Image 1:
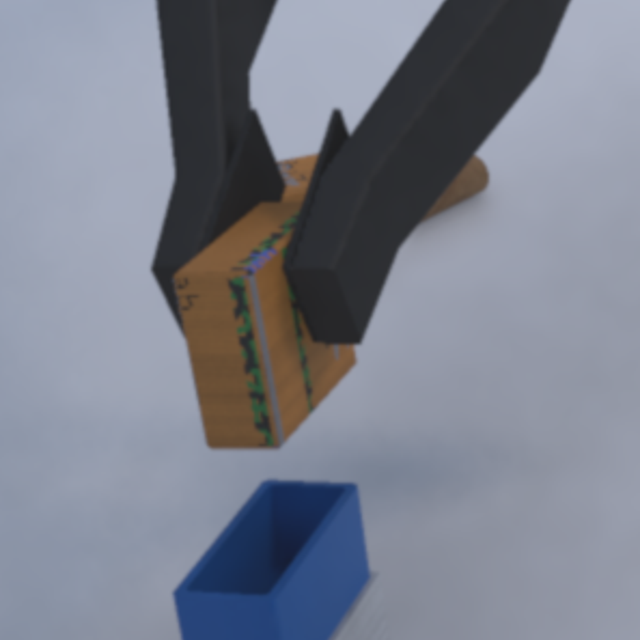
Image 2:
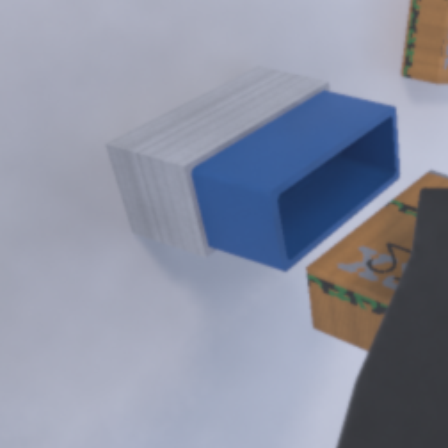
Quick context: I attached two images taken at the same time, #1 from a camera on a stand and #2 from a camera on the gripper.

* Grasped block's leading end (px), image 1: (285, 406)
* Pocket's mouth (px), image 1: (268, 537)
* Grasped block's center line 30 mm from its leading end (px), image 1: (256, 248)
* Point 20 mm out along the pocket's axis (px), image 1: (252, 436)
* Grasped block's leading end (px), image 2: (373, 243)
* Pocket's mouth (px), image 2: (343, 184)
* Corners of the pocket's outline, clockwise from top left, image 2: (276, 196), (392, 114), (396, 174), (287, 262)
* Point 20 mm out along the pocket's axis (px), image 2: (422, 205)
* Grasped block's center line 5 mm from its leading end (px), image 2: (394, 250)
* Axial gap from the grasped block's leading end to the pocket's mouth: 18.4 mm
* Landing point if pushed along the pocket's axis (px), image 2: (296, 220)
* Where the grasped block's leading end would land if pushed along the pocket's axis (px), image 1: (299, 496)
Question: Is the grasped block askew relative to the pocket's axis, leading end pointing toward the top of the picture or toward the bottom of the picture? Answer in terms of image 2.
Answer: Up
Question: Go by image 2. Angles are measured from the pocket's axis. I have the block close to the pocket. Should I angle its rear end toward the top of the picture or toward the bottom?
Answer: Top
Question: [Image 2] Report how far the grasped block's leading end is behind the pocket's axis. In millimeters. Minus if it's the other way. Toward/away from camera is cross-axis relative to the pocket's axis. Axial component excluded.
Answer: -13.2
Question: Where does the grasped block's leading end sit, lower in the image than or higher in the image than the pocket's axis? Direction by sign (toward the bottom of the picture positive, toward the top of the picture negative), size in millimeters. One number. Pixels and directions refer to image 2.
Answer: 10.1
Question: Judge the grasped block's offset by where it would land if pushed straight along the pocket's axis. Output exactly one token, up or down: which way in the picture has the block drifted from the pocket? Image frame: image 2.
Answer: down
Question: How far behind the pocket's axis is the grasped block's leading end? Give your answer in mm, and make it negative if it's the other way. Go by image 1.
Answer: 15.2
